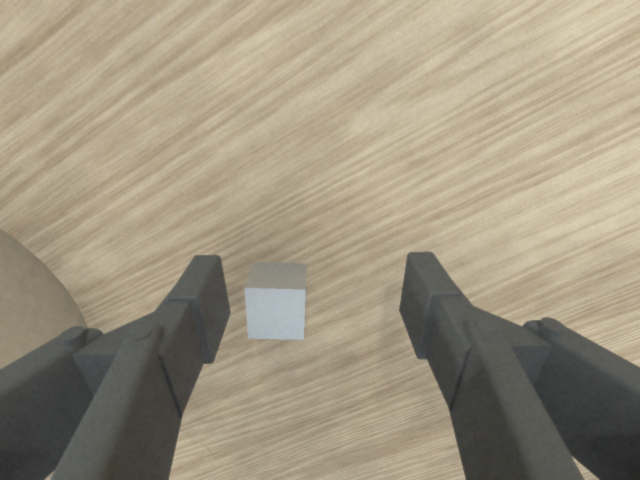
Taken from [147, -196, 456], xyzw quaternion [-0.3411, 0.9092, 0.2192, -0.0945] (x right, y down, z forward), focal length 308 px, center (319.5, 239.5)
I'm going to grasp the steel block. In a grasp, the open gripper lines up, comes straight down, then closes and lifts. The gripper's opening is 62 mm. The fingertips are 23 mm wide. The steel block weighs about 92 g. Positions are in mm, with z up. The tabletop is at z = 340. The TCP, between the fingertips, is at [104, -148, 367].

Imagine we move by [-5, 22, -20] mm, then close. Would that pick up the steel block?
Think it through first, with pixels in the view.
Open fingertips: [220, 295] and [361, 293]
Their height above the table: 7 mm
Way in: clear.
The fingers overlap it by 12 mm from their tips.
Width at the pads: 23 mm
Once gripped, the pads press on it head-on.
Weight: about 92 g
Center of mass: [277, 300], 1 mm horizontally from the middle of where it's gripped
The pads can hold that.
Answer: Yes
